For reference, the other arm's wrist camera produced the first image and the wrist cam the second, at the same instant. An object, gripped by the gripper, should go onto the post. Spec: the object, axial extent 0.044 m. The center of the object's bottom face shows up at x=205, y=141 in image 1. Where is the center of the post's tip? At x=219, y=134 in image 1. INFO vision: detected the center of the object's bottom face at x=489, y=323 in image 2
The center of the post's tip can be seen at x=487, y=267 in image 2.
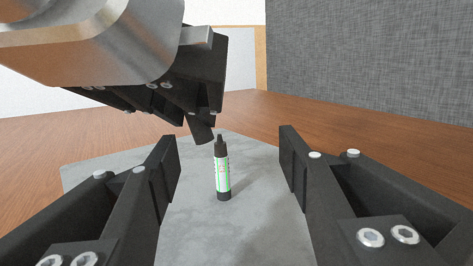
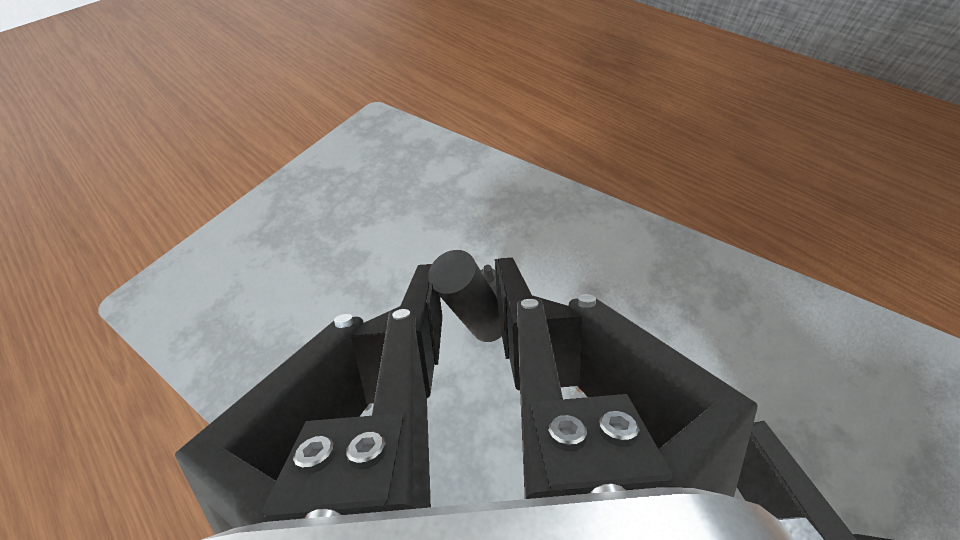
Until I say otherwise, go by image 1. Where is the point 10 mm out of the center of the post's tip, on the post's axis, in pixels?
x=218, y=123
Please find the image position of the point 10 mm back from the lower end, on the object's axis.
x=201, y=130
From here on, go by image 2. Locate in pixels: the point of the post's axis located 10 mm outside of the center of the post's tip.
x=487, y=255
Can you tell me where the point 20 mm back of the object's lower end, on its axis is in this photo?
x=474, y=302
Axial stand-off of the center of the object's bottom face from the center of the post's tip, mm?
3.0 mm
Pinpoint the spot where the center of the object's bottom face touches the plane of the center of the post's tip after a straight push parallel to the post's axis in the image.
x=489, y=326
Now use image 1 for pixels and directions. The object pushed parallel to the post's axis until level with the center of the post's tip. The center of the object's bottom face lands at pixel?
x=205, y=144
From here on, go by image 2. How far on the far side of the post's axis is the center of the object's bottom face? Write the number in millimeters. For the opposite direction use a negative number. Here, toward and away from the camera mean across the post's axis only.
-29.7
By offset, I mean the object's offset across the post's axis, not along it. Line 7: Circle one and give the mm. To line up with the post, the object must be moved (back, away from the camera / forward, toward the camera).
Back, away from the camera, 29.7 mm
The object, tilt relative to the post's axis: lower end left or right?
Right
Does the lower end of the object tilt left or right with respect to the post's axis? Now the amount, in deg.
15.4° right
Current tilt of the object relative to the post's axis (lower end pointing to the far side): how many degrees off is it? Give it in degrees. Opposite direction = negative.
2.1
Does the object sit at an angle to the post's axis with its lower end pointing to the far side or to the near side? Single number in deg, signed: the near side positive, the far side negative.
-2.1
